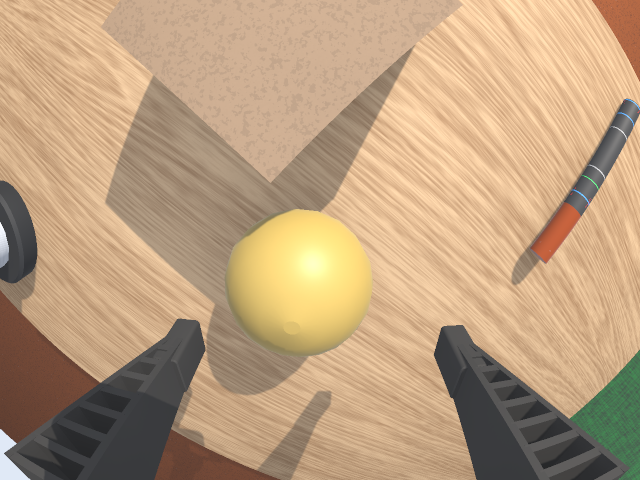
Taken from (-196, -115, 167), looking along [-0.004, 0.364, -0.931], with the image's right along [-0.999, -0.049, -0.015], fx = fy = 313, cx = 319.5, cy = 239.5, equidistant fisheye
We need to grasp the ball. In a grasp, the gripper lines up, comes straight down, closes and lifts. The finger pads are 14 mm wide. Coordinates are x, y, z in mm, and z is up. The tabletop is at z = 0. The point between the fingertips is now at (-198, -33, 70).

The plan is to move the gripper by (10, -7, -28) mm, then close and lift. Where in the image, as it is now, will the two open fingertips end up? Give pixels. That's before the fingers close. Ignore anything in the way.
(201, 287) and (403, 293)

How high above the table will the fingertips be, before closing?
43 mm

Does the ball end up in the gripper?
Yes
